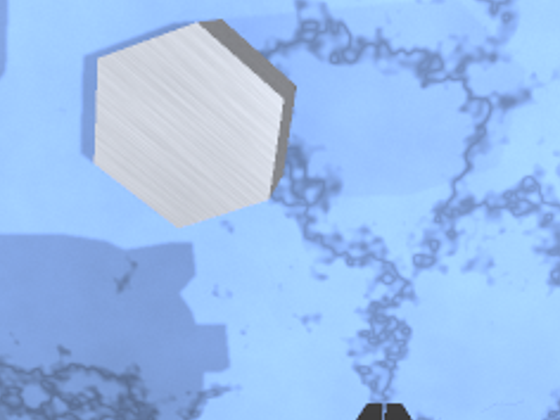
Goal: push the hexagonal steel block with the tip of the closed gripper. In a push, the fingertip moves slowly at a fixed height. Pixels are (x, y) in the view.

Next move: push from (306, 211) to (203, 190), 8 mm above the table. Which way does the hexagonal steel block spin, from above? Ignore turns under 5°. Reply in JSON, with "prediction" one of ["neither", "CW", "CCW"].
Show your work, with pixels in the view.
In the view, it goes mostly left.
The center of mass is at (200, 123). Projected to the push's height, it's at (205, 119).
The push's line passes below the center of mass.
Pushing left, below the center of mass, turns it clockwise.
Answer: {"prediction": "CW"}
